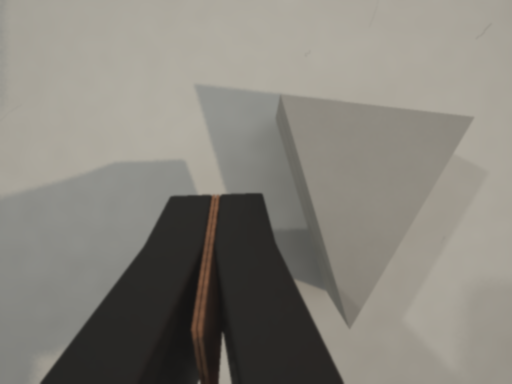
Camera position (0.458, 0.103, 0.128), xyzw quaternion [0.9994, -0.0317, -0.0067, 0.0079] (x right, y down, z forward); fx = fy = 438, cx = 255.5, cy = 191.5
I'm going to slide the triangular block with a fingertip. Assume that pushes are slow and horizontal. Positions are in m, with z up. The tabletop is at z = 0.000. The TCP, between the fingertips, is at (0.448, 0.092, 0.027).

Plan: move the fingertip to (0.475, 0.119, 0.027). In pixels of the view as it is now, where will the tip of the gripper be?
(331, 112)

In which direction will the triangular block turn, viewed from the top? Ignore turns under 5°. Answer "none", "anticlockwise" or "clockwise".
clockwise

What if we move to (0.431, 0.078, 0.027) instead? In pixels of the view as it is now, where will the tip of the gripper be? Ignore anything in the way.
(148, 302)
